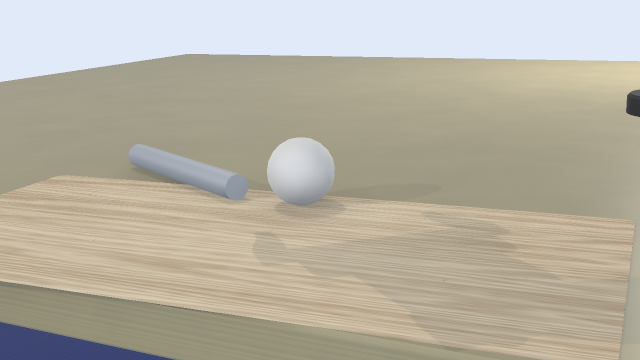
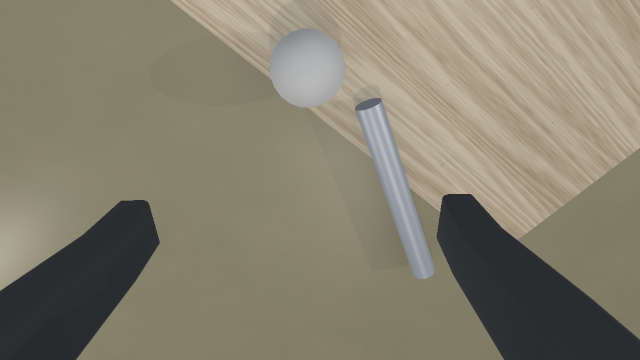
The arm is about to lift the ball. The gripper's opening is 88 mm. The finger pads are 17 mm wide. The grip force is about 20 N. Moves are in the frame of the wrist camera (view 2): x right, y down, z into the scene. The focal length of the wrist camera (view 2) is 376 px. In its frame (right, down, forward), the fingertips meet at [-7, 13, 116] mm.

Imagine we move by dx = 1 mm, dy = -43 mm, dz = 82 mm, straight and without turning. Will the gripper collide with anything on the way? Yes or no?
No
